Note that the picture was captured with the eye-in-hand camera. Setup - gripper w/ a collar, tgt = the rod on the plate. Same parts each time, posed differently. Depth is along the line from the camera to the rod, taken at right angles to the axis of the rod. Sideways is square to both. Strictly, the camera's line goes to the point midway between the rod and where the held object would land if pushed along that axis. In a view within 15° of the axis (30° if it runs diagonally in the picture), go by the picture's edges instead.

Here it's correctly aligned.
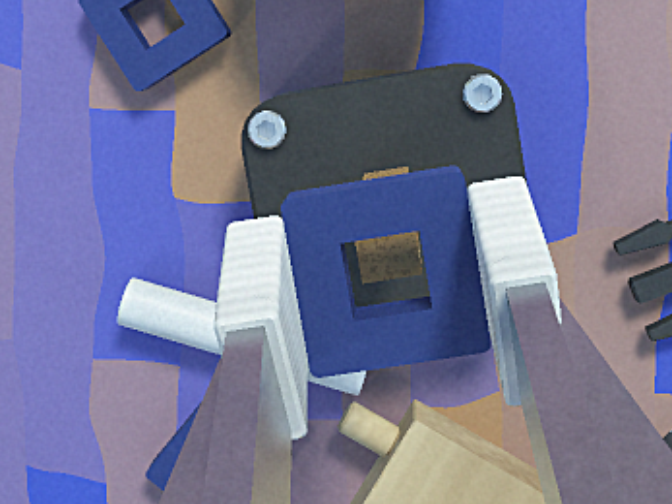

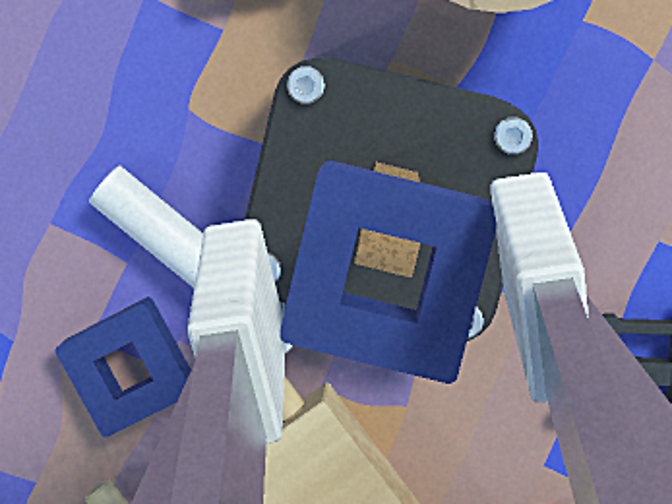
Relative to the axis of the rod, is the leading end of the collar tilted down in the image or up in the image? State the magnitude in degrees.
0°

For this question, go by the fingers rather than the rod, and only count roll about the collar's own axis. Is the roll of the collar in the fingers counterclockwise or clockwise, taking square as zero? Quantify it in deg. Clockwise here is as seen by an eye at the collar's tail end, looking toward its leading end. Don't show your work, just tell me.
23° clockwise

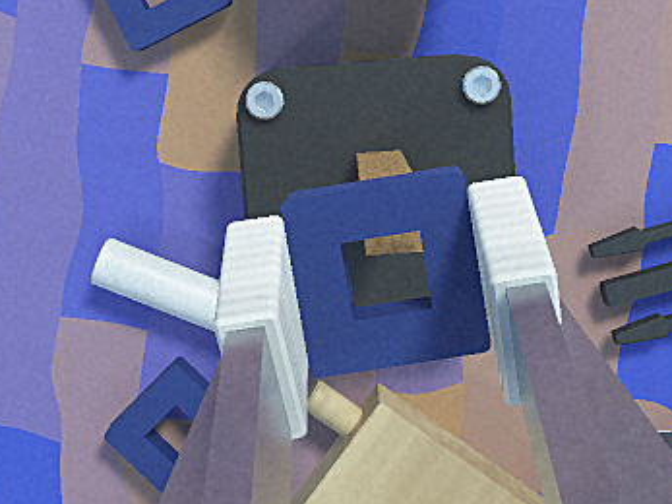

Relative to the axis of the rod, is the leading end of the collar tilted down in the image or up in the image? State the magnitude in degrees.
0°

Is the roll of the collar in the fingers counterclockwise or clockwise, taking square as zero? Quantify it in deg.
0°

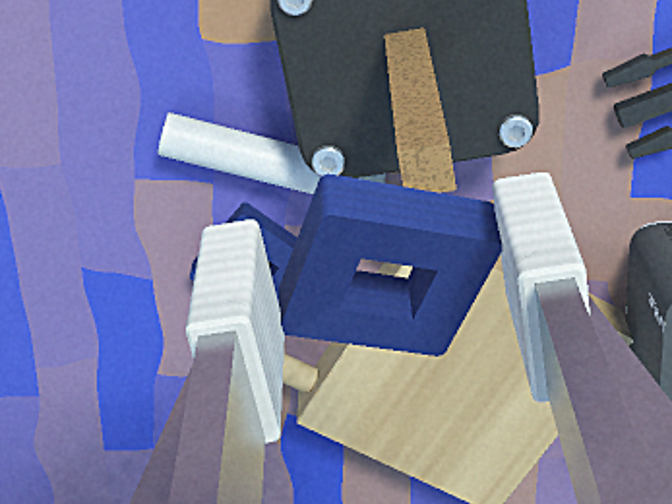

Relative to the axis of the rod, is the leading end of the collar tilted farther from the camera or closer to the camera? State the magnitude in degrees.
19° closer

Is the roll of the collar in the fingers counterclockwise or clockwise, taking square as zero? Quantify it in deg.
25° clockwise

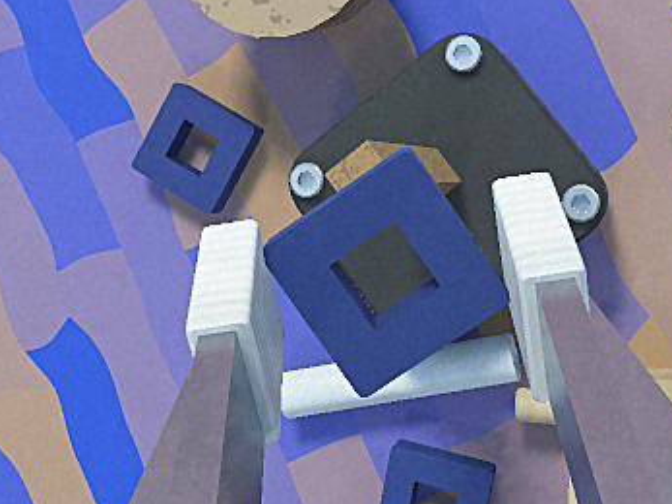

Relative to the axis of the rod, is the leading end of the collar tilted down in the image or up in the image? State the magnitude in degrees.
7° up

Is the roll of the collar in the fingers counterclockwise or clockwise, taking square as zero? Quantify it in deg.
25° counterclockwise

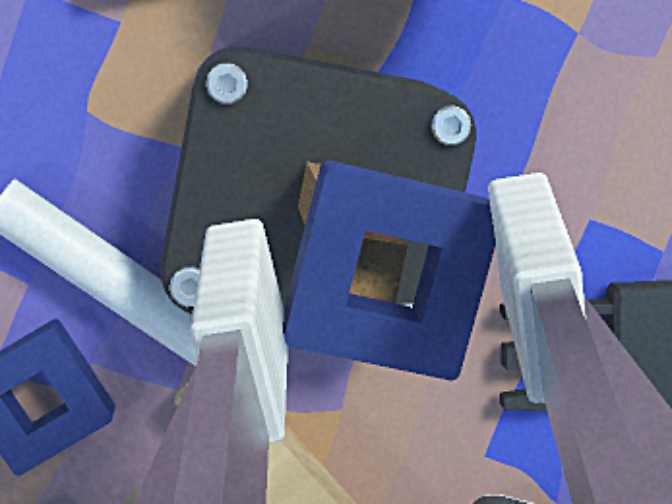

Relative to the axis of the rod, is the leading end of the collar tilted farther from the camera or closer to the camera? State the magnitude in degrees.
0°

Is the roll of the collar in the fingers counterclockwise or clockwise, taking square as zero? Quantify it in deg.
24° clockwise

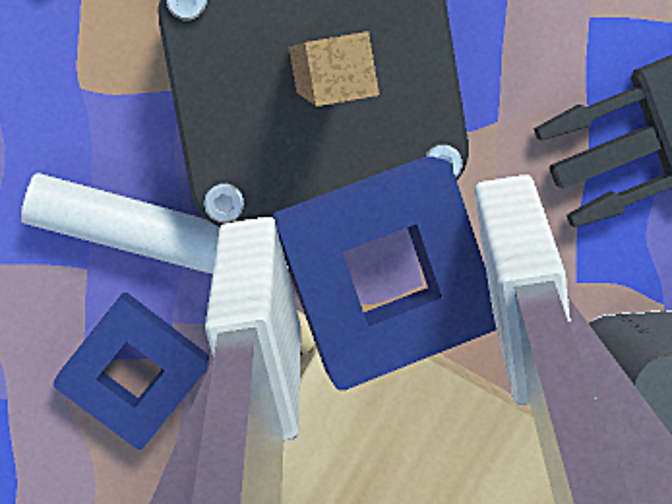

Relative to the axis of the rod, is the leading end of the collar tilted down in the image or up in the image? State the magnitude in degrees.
1° down

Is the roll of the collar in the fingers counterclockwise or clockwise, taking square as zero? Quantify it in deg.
10° counterclockwise

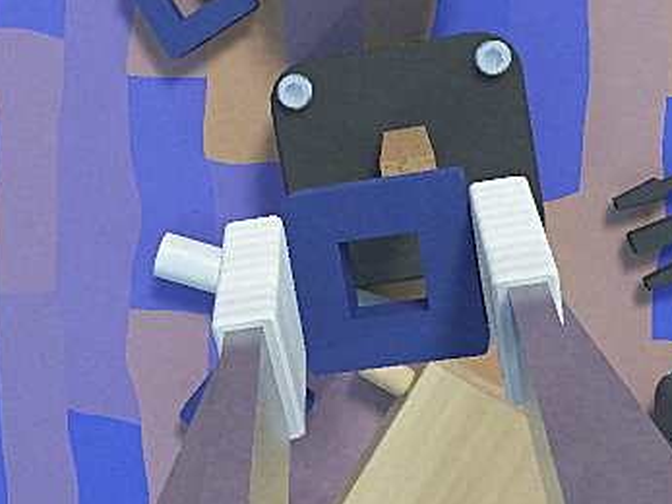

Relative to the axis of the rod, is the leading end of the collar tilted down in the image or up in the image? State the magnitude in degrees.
0°

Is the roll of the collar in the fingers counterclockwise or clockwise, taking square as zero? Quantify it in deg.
0°
